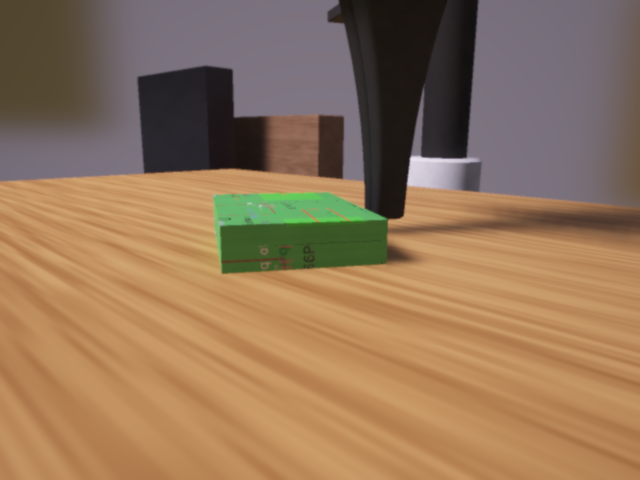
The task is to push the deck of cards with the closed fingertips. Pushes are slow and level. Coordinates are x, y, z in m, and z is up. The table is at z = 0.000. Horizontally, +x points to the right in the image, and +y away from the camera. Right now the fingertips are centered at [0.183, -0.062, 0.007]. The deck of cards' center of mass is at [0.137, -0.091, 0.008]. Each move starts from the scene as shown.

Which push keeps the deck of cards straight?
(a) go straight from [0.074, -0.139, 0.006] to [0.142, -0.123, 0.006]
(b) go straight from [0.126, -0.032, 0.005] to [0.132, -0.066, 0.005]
(b)

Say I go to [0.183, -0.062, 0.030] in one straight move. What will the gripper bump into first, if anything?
Nothing

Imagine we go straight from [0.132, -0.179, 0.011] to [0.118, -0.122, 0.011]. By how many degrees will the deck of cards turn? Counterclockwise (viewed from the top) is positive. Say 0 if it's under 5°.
-13

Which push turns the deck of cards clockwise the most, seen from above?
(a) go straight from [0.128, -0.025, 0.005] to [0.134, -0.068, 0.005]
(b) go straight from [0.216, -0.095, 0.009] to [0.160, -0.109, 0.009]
(b)

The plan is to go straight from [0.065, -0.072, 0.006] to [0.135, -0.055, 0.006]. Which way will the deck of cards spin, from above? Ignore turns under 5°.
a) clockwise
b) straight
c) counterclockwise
a

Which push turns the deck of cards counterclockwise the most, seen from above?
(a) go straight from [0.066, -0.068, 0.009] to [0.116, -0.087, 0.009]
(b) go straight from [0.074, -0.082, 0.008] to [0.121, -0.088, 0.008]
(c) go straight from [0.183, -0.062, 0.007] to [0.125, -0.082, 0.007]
(c)
